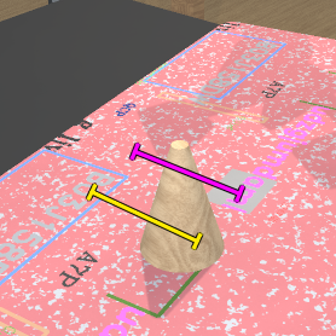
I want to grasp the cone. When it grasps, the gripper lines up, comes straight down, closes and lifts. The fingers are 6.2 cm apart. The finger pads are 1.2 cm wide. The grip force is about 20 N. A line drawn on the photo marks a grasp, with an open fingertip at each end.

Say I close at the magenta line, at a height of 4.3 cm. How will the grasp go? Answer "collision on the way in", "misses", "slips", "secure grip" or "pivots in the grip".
secure grip
